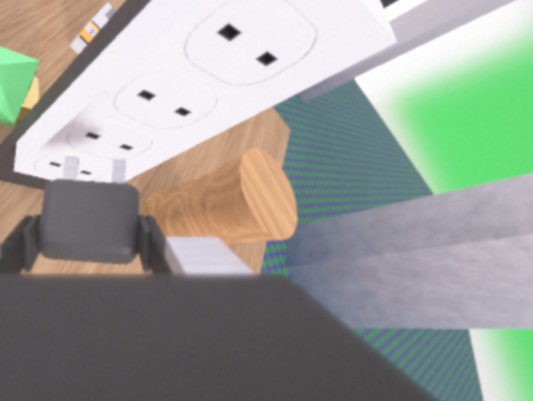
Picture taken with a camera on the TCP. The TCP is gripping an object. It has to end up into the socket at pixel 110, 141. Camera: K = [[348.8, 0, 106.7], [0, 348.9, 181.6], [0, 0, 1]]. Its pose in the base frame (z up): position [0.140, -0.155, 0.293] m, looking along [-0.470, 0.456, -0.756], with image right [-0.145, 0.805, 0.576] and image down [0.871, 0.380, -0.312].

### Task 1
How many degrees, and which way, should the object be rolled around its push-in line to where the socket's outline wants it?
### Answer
34.4° clockwise.
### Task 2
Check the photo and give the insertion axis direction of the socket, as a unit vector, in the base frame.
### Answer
[-0.98, -0.18, 0.00]
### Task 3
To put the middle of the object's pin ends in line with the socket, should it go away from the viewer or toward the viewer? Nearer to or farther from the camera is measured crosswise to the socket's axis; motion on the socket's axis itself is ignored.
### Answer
away
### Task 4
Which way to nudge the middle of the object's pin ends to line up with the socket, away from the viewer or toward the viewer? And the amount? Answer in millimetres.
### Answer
18.5 mm away
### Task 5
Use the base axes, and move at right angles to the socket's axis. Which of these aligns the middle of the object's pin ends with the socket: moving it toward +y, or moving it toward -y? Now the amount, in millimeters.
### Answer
16.0 mm +y
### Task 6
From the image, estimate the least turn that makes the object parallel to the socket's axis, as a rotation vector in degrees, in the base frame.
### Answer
[0, 2, 7]
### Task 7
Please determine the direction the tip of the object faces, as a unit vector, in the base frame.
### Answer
[-1.00, -0.07, -0.04]
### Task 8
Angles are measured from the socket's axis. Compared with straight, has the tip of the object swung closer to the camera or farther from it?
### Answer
farther
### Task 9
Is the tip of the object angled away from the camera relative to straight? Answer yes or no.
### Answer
yes
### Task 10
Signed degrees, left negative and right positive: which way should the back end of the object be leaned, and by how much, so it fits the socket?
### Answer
+4.1°
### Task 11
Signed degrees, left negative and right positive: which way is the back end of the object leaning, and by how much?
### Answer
-4.1°
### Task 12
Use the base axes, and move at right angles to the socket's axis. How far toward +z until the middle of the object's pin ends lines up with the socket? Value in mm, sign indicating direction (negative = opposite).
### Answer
-11.2
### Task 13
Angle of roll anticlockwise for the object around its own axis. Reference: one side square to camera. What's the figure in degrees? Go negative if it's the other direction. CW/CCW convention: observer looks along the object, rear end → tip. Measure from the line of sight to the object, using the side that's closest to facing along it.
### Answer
3.6
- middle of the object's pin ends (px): (95, 159)
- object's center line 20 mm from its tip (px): (92, 197)
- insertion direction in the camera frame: [0.00, -0.93, 0.38]
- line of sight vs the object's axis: 58.6°
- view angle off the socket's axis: 61.1°
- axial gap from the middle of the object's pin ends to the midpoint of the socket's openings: 19.3 mm
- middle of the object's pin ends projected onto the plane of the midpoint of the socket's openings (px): (96, 123)
